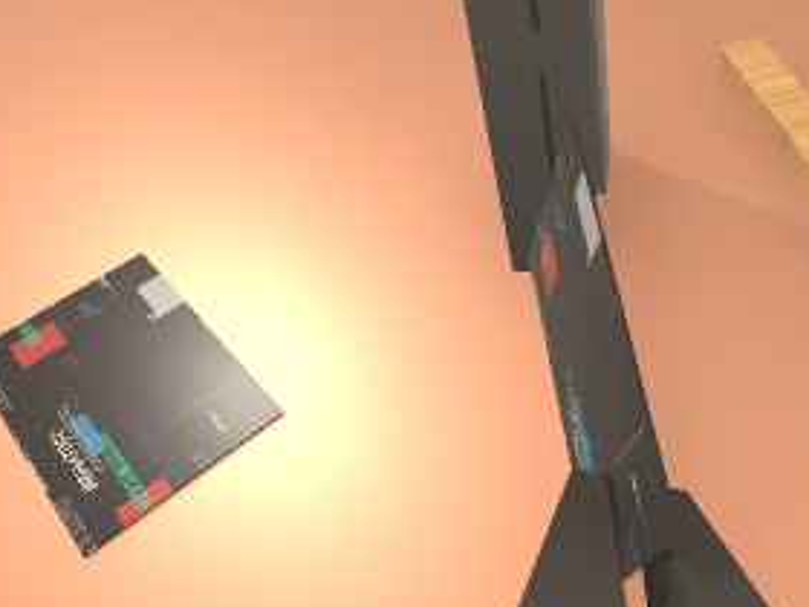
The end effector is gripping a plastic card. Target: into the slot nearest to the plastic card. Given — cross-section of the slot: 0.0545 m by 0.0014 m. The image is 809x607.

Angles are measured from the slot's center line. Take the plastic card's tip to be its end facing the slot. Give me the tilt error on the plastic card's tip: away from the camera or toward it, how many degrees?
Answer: Toward the camera, 10°
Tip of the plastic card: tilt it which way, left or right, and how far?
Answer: 18° to the right
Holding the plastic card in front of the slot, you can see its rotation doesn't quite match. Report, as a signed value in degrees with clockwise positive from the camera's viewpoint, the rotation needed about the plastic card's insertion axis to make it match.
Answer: -15 degrees
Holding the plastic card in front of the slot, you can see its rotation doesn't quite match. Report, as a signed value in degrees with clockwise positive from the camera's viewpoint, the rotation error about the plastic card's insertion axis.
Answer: +15 degrees
